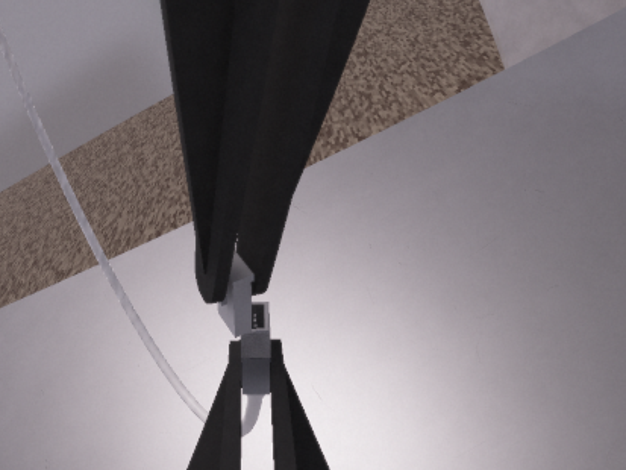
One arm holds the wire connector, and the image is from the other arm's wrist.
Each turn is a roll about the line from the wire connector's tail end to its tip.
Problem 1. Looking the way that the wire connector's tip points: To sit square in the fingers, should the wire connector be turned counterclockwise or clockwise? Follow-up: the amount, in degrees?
6.6 deg clockwise
